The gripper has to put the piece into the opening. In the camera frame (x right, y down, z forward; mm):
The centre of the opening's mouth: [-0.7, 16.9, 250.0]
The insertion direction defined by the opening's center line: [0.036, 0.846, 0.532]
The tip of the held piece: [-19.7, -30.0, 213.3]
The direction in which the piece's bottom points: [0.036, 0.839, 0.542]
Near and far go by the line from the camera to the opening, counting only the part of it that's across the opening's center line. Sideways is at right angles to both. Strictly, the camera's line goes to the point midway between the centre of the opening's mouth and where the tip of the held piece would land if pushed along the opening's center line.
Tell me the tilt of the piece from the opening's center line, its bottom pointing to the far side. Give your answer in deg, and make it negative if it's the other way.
1

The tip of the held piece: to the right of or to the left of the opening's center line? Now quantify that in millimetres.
17 mm left

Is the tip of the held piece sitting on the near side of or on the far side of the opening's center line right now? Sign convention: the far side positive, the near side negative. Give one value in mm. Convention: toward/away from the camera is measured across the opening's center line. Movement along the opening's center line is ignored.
-5

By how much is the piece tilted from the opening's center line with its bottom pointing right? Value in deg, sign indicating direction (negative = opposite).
0
